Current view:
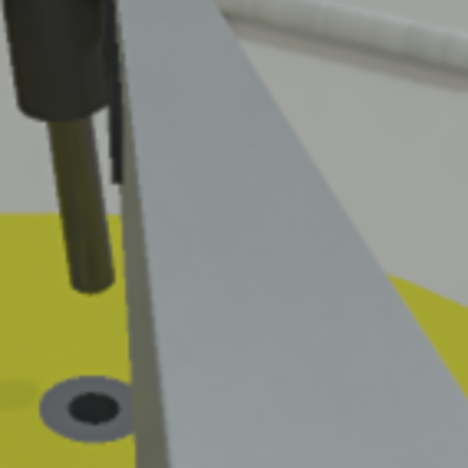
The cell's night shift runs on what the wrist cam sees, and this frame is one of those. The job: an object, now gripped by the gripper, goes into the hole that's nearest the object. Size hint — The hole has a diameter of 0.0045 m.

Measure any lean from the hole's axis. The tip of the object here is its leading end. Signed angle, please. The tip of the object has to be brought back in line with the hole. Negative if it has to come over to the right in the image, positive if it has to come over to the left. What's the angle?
8°
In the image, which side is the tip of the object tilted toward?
Right
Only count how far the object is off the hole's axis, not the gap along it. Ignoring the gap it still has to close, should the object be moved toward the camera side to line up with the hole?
Yes
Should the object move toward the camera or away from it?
toward
